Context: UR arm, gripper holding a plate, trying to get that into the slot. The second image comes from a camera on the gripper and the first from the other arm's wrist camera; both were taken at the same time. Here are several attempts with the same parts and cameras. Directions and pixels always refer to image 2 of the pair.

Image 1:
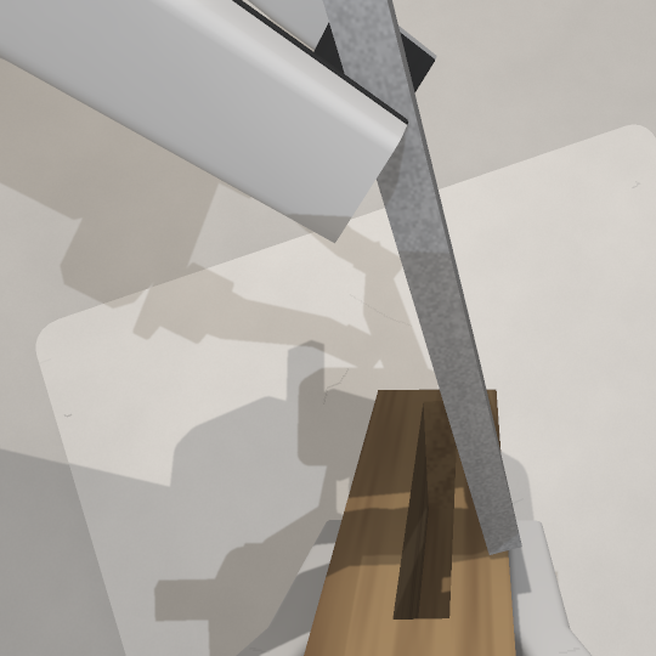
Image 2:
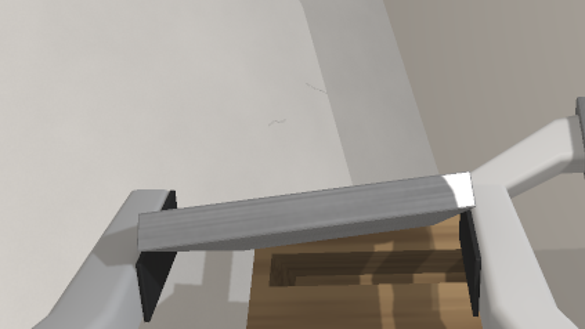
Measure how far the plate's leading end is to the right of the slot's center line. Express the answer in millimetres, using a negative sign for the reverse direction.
-7.3
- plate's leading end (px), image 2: (338, 227)
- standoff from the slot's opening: 3.1 mm

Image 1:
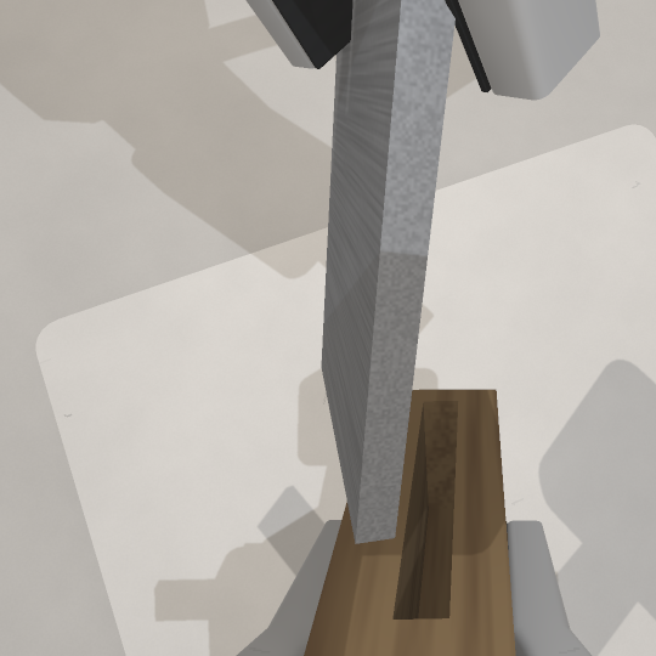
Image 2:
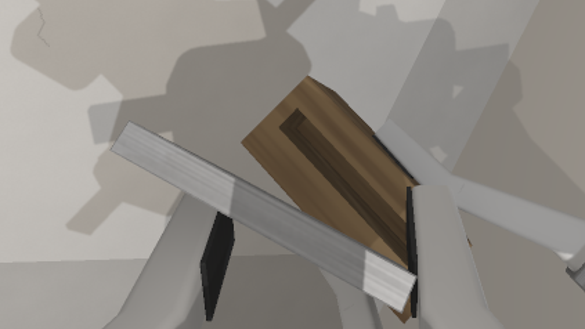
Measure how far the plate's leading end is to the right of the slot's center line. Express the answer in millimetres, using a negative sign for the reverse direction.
-8.4
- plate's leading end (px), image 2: (310, 227)
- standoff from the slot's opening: 10.1 mm

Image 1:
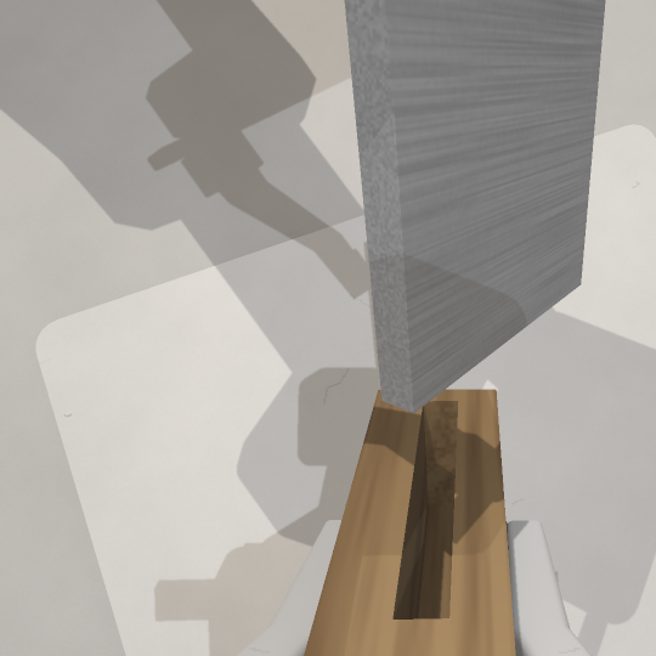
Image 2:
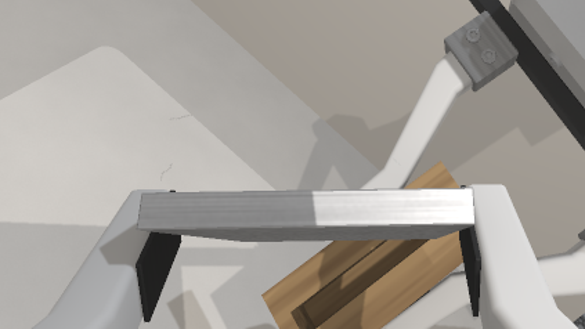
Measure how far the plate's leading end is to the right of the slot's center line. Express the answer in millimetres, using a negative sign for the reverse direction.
-6.9
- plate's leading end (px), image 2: (340, 229)
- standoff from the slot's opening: 26.9 mm

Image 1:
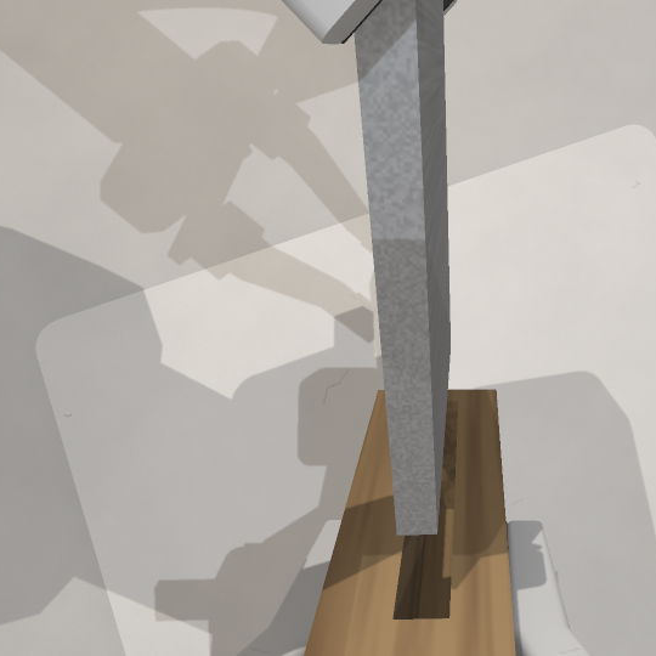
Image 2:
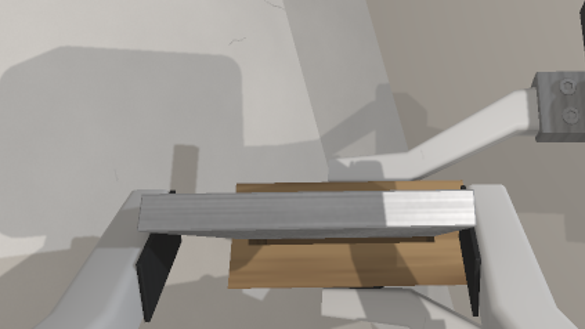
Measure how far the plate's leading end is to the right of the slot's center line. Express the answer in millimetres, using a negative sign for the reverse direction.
0.0
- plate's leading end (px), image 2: (338, 227)
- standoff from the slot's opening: 12.7 mm

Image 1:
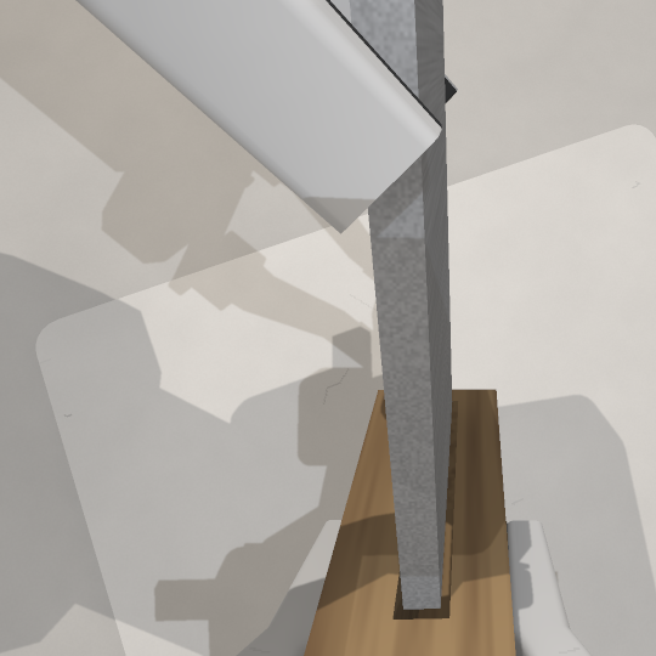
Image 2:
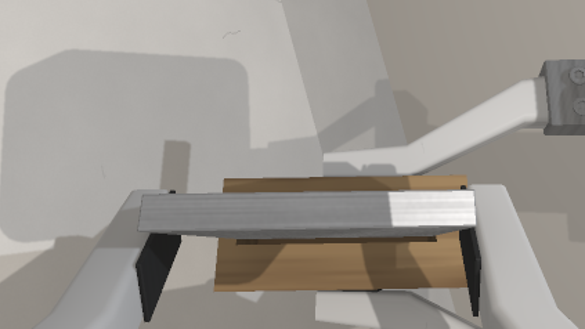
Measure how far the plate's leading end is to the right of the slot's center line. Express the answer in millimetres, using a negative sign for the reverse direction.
0.1
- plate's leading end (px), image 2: (337, 227)
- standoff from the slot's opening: 0.3 mm
